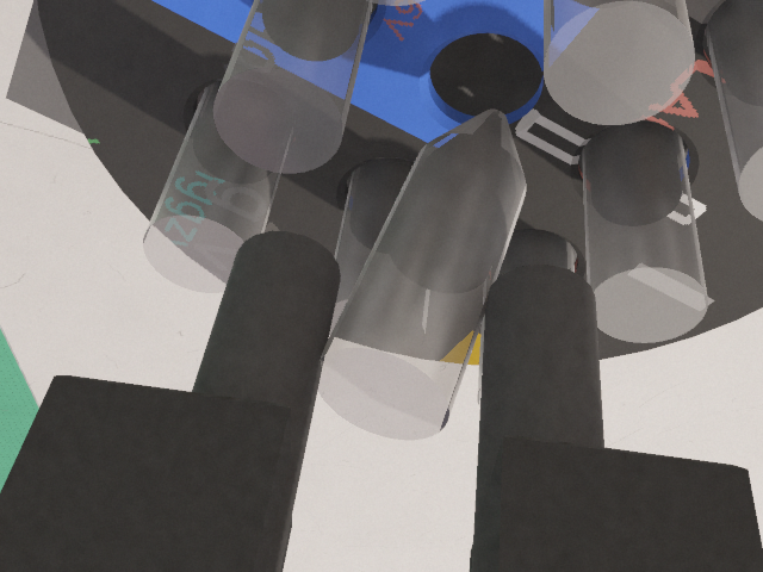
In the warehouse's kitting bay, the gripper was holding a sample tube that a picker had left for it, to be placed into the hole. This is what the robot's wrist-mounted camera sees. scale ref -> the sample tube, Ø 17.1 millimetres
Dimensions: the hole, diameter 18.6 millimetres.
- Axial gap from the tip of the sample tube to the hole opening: 6 mm
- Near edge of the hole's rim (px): (487, 37)
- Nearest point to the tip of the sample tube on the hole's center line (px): (483, 108)

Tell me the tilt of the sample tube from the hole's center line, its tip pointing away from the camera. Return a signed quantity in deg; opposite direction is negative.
1.1

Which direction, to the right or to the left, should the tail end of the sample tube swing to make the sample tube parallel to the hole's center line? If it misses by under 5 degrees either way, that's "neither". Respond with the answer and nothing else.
Right

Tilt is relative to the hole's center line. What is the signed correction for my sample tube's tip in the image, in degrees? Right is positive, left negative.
-11.8°
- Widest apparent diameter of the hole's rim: 115 px
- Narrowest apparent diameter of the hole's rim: 95 px
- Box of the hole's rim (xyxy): [427, 38, 542, 133]
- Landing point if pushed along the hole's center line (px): (495, 99)

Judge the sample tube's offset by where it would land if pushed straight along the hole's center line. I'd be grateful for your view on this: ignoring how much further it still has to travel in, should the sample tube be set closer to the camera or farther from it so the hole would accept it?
closer

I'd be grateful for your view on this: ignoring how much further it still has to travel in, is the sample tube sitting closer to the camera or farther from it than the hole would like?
farther
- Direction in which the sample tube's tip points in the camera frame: [0.32, -0.69, 0.65]
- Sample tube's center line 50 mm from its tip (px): (397, 354)
